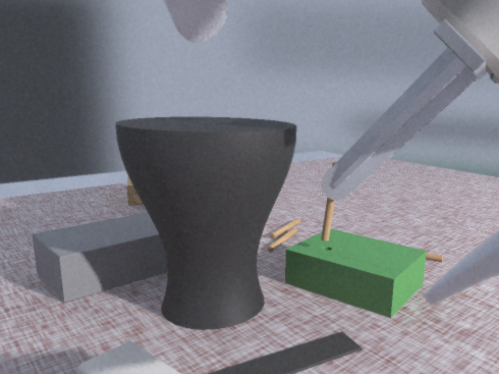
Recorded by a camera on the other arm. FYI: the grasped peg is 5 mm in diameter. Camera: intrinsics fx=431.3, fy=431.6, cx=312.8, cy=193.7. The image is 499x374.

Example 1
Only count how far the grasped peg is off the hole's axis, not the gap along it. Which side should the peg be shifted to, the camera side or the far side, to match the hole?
The far side, 3.3 mm.
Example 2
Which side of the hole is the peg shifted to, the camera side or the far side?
The camera side, 3.3 mm.
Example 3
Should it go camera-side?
No.
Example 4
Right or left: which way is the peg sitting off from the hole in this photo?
left
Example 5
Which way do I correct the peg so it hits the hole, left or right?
right
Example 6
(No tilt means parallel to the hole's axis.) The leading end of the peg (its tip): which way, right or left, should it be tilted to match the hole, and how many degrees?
Right, 6°
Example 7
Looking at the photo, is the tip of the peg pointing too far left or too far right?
It's pointing too far left.
